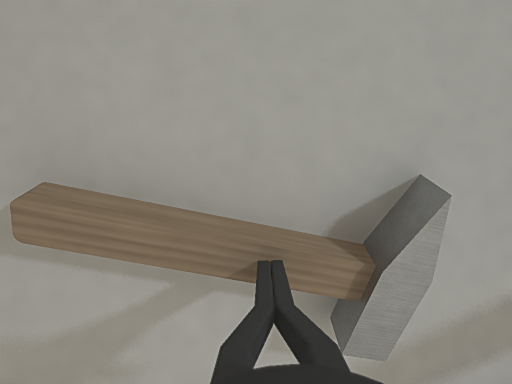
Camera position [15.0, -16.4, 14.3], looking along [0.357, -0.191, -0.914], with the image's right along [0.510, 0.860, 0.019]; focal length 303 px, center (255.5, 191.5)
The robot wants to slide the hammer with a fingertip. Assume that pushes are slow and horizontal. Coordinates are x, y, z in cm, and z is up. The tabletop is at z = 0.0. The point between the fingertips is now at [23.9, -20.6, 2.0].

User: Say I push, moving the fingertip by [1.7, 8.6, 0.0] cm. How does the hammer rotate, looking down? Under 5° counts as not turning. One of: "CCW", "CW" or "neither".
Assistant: CW
